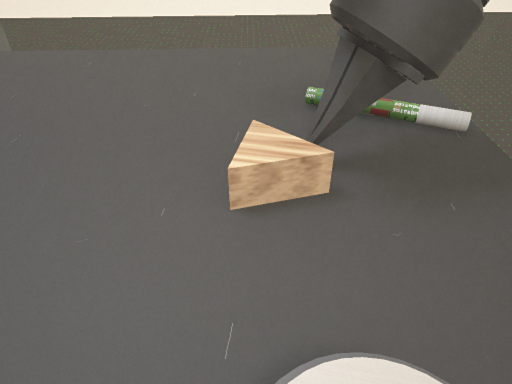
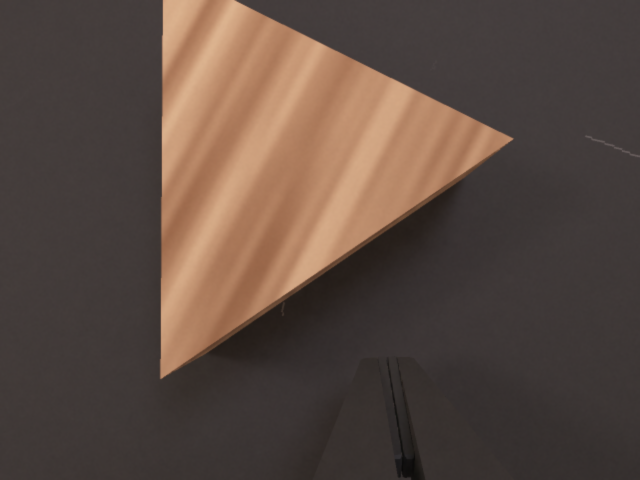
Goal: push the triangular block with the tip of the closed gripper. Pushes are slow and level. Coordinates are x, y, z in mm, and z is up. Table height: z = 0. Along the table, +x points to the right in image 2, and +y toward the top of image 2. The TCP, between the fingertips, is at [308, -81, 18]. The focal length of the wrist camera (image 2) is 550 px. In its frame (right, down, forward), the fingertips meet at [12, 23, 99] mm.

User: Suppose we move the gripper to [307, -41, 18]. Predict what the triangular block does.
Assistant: It slides, and turns counterclockwise by about 25° (seen from above).

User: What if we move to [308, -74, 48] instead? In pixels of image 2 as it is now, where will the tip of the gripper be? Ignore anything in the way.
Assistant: [410, 346]

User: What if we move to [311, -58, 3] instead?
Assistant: [392, 244]

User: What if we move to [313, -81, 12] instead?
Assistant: [410, 360]

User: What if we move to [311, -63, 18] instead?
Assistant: [402, 268]
